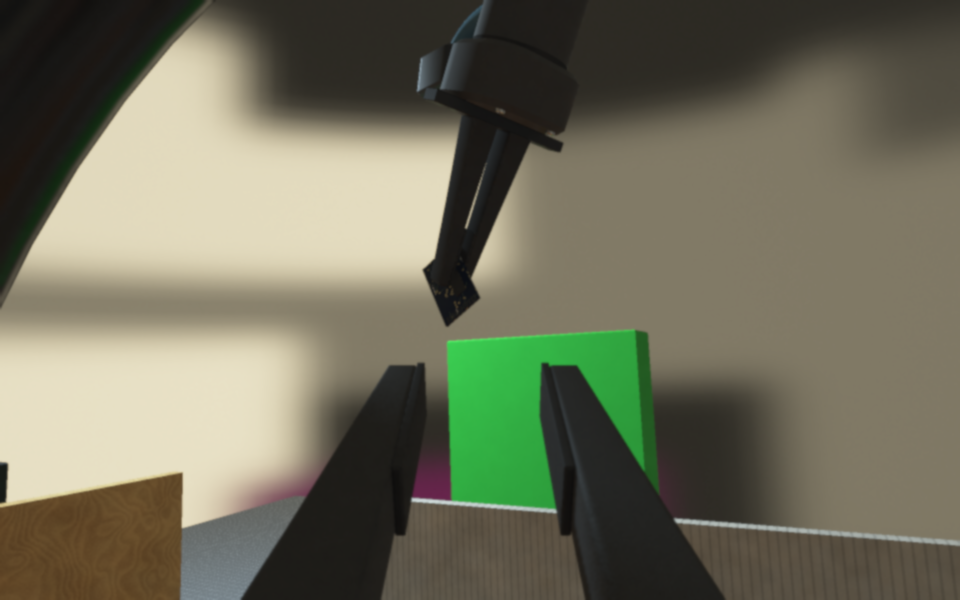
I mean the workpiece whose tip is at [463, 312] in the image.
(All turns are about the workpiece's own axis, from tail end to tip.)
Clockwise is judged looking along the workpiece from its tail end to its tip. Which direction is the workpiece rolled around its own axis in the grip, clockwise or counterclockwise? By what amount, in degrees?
15 deg counterclockwise

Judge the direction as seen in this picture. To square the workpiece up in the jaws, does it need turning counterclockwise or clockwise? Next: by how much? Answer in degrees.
15 deg counterclockwise

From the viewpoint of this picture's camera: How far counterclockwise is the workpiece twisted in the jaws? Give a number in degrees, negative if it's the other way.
-15

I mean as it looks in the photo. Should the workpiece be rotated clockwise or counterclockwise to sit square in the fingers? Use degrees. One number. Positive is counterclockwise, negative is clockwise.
15
